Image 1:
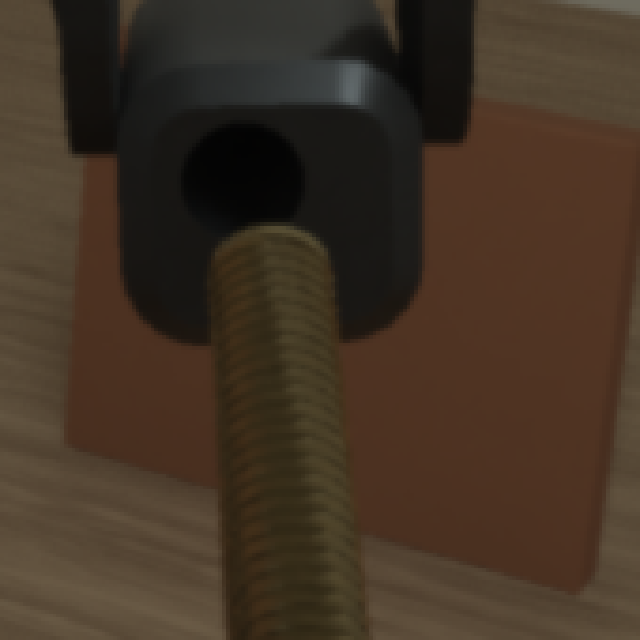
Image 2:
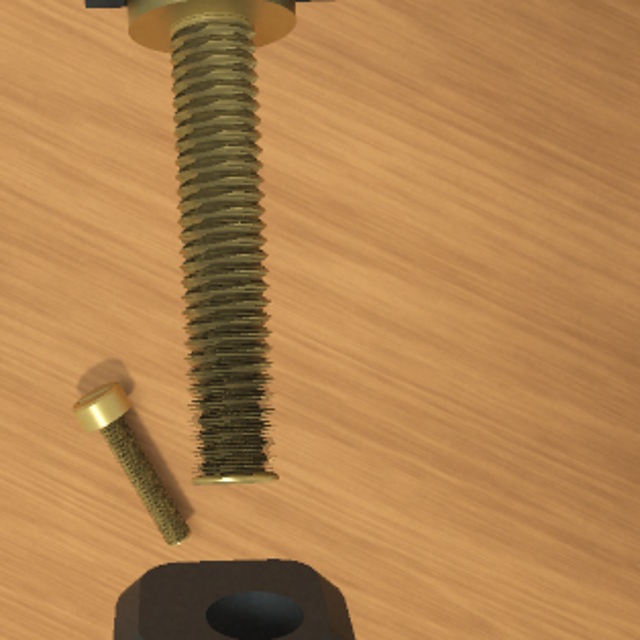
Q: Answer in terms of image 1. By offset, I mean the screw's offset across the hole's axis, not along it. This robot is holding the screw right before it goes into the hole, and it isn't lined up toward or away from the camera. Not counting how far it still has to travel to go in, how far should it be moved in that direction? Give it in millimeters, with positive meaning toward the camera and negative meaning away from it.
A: +2.2 mm
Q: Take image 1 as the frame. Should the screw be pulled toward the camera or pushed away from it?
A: pulled
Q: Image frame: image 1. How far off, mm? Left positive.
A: -1.2 mm
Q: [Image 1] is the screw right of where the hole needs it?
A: yes
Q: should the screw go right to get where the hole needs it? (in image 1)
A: no
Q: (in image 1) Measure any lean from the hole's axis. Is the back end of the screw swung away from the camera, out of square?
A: Yes
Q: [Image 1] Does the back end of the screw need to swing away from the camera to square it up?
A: No
